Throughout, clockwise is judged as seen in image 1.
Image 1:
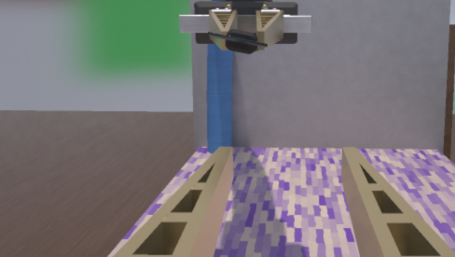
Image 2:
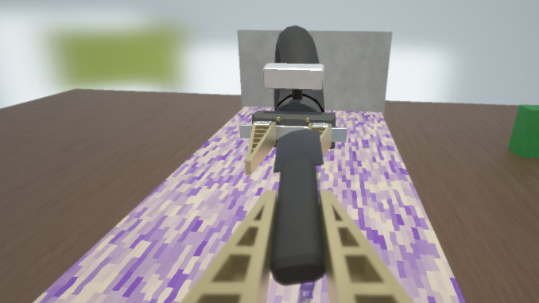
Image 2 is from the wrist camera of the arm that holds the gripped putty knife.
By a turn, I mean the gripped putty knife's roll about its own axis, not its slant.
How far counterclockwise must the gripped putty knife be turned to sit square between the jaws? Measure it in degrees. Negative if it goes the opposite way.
12

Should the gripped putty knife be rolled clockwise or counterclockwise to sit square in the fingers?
counterclockwise

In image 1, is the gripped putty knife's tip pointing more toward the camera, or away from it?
toward
